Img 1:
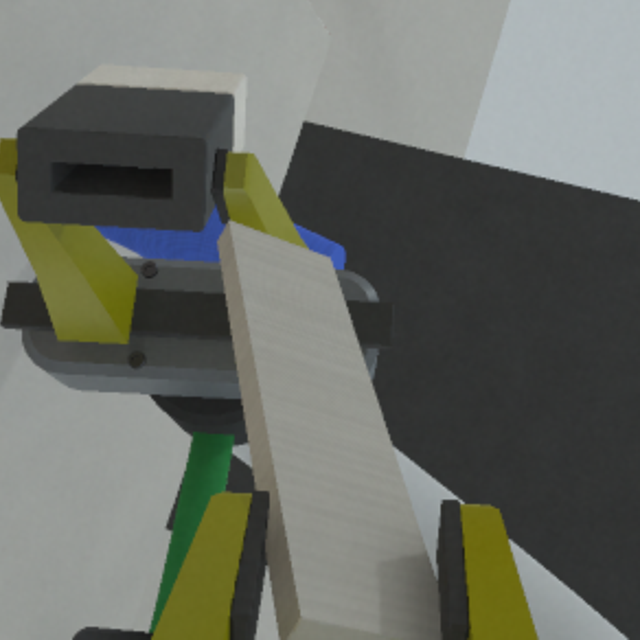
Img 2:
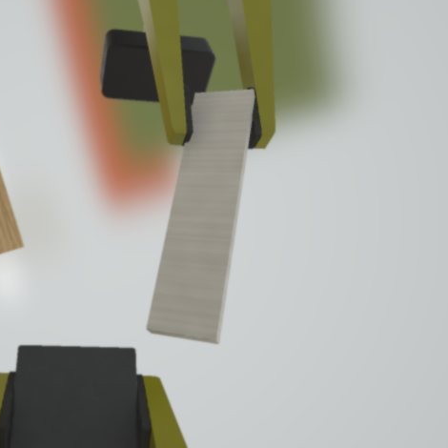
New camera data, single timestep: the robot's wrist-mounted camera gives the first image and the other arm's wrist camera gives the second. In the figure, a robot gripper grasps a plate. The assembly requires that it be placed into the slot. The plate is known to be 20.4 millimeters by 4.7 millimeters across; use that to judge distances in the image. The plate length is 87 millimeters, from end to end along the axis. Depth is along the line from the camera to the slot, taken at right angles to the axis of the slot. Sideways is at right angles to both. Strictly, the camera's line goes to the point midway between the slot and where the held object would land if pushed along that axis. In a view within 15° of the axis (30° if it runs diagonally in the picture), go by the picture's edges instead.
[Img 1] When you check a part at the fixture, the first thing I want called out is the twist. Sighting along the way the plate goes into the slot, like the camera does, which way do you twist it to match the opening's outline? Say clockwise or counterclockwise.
counterclockwise
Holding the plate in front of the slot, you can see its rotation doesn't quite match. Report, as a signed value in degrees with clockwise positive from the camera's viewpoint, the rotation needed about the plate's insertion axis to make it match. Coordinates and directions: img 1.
-25 degrees
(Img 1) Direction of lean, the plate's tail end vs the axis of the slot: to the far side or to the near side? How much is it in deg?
far side, 3°
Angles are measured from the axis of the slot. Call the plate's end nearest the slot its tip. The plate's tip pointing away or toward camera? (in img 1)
toward
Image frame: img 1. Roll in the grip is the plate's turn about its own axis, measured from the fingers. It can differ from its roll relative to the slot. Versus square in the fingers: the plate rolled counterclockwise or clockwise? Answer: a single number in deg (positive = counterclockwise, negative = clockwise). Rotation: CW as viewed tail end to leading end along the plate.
-26
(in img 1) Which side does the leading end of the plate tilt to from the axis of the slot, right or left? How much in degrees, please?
left, 16°
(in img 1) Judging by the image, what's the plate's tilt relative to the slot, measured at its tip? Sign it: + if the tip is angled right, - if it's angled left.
-16°
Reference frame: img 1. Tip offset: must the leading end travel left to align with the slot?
yes
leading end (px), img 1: (274, 249)
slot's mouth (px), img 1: (111, 180)
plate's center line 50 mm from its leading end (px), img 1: (319, 430)
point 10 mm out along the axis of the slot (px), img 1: (97, 198)
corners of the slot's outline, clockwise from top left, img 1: (51, 162), (172, 169), (171, 199), (51, 192)
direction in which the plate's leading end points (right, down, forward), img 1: [-0.24, -0.40, 0.89]
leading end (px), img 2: (181, 336)
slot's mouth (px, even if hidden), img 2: (76, 355)
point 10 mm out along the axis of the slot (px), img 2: (77, 322)
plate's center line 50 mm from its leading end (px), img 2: (208, 185)
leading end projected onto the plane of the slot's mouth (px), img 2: (182, 347)
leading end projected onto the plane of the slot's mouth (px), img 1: (276, 243)
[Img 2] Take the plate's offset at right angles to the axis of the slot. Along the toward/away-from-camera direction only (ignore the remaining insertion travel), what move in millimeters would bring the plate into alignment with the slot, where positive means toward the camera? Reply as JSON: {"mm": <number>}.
{"mm": -6.6}
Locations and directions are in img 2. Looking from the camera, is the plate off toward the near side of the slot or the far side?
Near side
